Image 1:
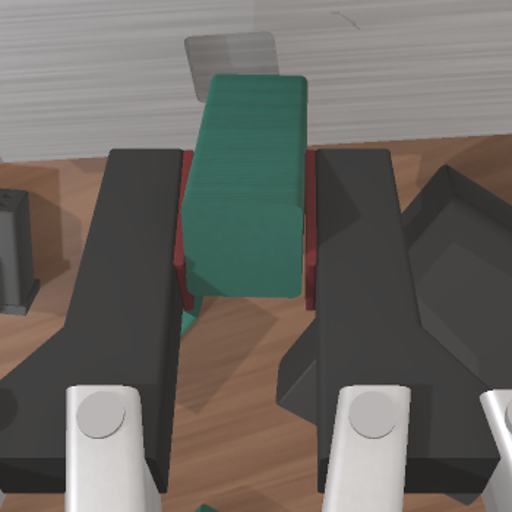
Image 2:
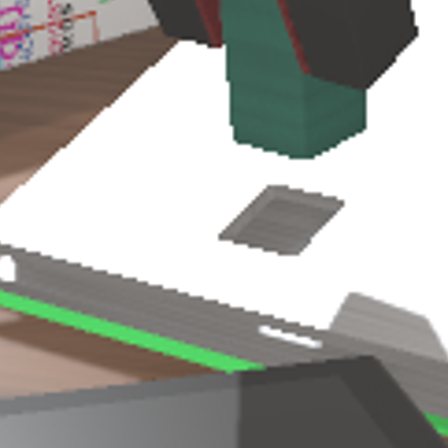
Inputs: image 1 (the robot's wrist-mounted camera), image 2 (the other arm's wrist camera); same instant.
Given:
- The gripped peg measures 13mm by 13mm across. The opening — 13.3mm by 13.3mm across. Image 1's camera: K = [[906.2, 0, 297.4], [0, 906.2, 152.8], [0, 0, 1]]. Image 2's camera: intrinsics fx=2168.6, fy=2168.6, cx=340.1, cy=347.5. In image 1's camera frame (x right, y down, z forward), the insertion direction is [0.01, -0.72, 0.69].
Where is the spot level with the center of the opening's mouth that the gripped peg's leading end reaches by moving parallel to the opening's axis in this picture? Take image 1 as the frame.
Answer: (263, 55)
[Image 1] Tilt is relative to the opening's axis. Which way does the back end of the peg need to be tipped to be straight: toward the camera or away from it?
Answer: The back end needs to be tipped away from the camera.
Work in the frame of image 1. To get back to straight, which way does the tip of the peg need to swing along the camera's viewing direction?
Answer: Toward the camera
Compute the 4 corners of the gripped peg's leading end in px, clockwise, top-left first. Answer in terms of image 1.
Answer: (210, 73), (307, 75), (306, 157), (214, 155)
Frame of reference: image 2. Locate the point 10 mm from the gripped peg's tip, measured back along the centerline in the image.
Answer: (294, 61)
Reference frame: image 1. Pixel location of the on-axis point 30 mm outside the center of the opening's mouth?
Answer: (220, 223)
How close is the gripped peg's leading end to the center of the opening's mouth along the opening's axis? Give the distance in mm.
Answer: 13.1 mm
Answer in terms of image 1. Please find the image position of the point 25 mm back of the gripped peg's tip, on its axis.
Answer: (246, 226)
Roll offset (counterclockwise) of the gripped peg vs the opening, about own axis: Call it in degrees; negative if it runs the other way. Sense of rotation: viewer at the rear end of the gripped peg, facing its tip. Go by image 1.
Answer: -5.2
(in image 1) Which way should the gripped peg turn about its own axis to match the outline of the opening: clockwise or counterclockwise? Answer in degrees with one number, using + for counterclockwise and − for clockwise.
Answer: 5.2
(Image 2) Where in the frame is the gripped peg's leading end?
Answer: (300, 134)
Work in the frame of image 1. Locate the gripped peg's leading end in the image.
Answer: (260, 116)
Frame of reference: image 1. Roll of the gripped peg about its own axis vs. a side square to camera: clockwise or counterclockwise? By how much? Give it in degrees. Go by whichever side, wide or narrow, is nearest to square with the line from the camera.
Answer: Counterclockwise, 7.2°
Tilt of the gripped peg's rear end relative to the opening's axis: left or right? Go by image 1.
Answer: Left
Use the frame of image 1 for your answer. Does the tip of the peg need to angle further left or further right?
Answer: Further left
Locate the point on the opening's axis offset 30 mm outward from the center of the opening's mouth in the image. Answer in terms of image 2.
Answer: (231, 26)
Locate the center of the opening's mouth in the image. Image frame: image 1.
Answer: (234, 68)
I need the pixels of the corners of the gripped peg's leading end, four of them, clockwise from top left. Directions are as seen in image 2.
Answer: (228, 141), (294, 108), (371, 128), (305, 163)
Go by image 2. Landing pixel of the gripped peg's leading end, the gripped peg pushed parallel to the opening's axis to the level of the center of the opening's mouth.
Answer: (320, 216)
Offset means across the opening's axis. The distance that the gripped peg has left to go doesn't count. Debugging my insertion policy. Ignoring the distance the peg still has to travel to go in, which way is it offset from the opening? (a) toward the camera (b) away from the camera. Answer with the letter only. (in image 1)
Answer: a
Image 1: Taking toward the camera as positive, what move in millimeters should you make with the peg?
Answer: -3.0 mm
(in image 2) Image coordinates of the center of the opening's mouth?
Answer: (282, 219)
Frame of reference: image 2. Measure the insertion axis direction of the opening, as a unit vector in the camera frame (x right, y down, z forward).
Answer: [0.19, 0.76, 0.62]
